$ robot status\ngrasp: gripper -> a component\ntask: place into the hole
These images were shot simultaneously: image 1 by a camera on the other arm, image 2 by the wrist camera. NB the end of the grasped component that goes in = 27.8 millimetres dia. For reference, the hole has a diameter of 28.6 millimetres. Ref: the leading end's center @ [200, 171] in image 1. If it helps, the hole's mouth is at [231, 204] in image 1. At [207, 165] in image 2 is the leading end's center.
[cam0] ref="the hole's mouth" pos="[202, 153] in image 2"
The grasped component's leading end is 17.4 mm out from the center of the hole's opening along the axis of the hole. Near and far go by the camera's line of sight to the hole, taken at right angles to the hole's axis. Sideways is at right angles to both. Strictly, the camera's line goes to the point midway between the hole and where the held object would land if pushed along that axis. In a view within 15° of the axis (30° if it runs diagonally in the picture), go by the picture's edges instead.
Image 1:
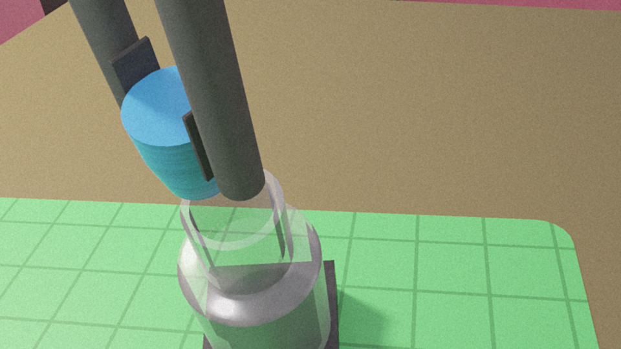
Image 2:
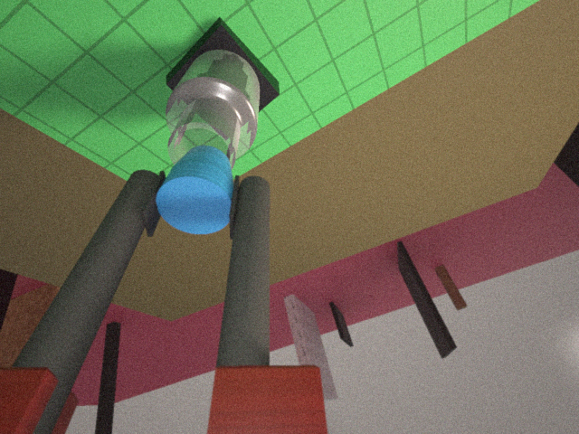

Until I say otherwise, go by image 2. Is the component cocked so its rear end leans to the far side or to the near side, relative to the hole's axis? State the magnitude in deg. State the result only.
0°

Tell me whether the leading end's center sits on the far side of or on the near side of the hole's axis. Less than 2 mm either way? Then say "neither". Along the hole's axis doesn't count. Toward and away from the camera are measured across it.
near side

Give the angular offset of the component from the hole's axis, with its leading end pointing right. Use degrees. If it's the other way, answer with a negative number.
0

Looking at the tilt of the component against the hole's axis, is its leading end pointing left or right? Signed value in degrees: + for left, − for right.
0

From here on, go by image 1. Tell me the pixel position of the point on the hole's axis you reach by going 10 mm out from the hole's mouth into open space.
[226, 186]

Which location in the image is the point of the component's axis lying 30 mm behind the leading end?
[175, 106]

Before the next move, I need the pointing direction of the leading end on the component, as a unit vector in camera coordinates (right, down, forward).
[0.08, 0.59, 0.81]

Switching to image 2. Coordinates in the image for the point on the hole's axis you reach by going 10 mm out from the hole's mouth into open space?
[198, 164]

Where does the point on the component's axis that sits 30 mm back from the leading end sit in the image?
[195, 206]

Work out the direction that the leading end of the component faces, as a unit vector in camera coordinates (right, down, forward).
[-0.05, -0.66, 0.75]

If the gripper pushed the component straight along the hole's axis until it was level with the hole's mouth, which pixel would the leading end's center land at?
[212, 147]

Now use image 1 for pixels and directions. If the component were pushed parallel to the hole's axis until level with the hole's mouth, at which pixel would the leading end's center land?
[211, 202]

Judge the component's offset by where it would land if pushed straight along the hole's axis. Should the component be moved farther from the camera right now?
No

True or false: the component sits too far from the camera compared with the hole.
True
